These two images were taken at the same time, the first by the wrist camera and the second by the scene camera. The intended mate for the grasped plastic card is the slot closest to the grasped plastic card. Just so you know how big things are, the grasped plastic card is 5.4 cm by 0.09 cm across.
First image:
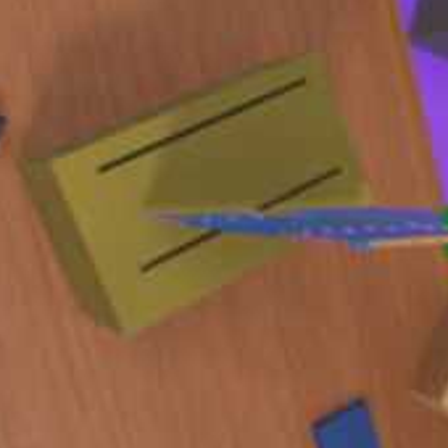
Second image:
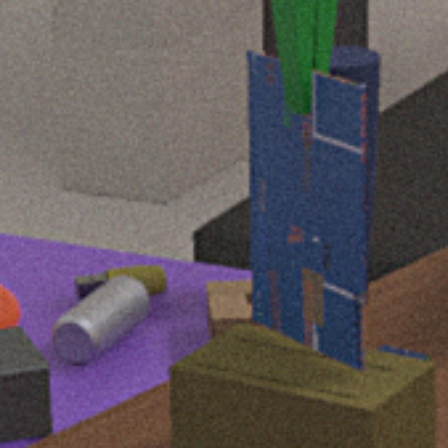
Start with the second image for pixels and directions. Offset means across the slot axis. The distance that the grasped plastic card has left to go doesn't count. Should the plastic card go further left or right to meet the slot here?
right
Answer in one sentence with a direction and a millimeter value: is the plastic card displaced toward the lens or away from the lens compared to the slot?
It is displaced 1.1 mm away from the lens.
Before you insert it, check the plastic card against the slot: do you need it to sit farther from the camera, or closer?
Closer
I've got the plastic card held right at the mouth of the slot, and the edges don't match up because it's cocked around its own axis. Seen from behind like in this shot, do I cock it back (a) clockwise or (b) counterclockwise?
b
